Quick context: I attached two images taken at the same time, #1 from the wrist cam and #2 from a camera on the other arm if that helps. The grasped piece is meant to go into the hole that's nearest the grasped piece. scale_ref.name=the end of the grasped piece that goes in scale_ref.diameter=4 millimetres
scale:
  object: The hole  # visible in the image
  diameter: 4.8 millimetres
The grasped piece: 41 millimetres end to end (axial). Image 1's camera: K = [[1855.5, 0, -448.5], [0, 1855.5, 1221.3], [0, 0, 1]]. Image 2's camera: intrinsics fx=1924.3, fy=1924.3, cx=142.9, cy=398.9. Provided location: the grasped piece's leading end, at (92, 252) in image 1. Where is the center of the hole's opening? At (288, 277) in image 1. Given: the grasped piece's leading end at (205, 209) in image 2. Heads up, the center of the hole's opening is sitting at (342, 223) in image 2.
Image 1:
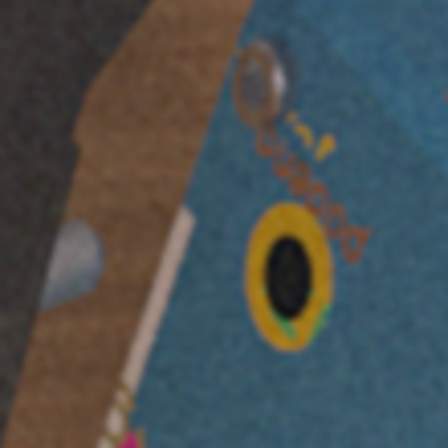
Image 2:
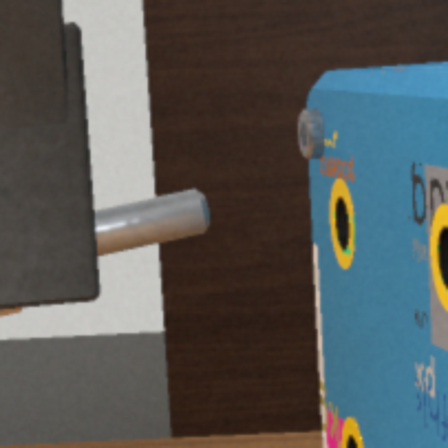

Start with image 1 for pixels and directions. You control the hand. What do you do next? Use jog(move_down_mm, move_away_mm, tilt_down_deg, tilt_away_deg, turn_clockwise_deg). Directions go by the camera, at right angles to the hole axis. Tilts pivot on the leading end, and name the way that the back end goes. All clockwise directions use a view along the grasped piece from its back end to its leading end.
jog(4.2, -1.7, -5, -5, 0)
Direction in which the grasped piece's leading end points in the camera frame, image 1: [0.92, -0.38, 0.03]
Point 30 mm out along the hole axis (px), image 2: (1, 253)
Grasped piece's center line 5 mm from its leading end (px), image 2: (151, 221)
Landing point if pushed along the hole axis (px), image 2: (329, 199)
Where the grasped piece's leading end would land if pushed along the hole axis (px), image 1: (262, 204)
